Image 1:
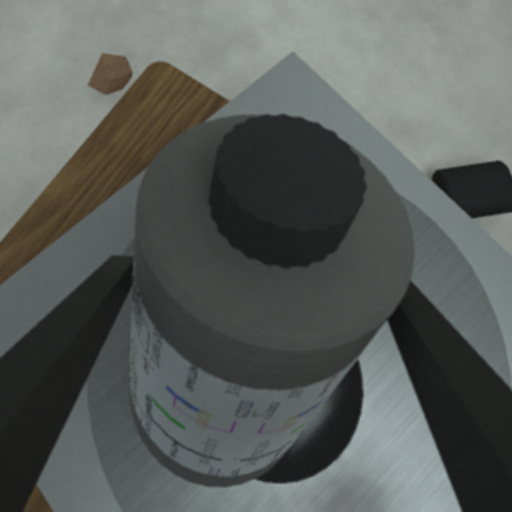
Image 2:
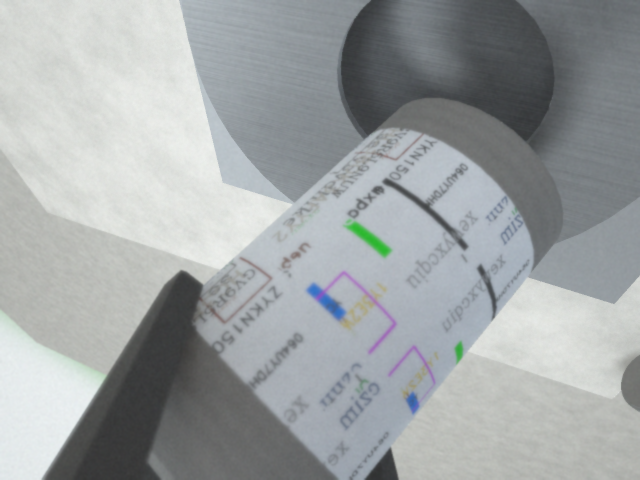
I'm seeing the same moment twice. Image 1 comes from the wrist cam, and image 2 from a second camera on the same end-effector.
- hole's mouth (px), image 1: (275, 381)
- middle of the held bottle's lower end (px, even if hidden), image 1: (216, 387)
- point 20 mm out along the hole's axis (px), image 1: (281, 384)
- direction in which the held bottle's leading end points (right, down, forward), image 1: [-0.13, 0.70, 0.70]
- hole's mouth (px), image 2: (435, 91)
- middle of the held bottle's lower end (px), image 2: (467, 181)
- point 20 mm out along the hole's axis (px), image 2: (416, 128)
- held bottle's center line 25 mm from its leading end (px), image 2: (412, 239)
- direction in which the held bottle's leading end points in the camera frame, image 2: [0.69, -0.66, 0.29]
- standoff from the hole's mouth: 19.6 mm
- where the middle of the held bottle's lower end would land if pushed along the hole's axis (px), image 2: (480, 141)
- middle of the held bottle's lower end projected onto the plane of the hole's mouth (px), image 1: (216, 384)
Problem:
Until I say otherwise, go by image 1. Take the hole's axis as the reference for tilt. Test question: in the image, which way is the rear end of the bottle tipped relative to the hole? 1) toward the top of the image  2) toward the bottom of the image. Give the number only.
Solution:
1
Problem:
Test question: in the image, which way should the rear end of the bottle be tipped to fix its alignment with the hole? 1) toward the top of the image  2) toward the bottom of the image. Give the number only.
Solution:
2
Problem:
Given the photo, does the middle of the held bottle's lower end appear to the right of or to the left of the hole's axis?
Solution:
left
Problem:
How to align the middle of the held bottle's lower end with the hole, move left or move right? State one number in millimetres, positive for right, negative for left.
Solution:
21.5
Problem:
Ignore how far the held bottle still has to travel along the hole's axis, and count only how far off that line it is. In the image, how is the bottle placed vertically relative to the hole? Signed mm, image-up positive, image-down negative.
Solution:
-1.0 mm
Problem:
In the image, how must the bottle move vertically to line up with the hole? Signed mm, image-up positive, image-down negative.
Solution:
+1.0 mm
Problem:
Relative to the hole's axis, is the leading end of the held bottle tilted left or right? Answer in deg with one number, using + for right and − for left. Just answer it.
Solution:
-8
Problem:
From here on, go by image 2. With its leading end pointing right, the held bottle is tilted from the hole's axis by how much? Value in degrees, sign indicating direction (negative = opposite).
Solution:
19
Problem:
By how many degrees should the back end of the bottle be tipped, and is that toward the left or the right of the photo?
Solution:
19°, toward the right.
